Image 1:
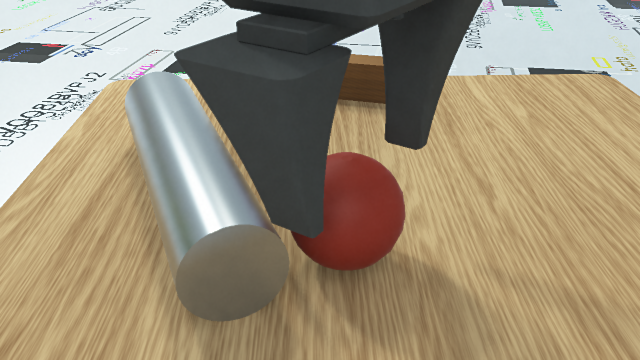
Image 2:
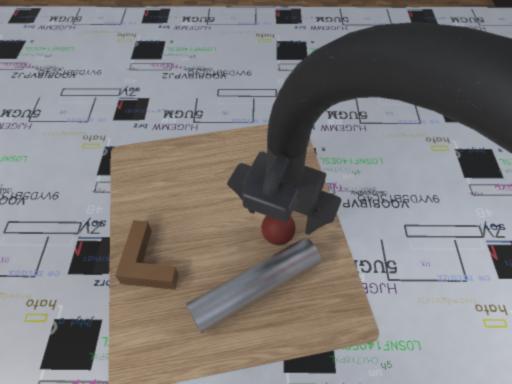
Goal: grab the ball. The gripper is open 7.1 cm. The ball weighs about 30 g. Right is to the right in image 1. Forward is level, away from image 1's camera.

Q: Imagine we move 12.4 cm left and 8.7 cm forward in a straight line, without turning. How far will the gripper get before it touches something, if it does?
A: About 1.6 cm
